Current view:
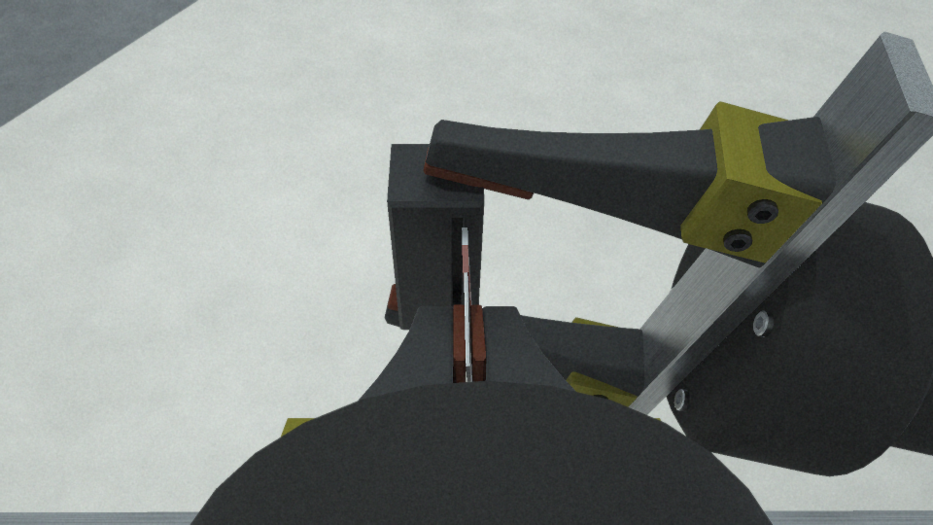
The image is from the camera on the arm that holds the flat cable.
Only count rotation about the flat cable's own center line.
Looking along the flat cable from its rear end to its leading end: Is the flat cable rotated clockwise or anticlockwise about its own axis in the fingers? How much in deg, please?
3° anticlockwise

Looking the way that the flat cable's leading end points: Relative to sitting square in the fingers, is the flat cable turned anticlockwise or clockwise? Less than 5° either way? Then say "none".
none

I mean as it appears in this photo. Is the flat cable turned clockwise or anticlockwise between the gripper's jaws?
anticlockwise
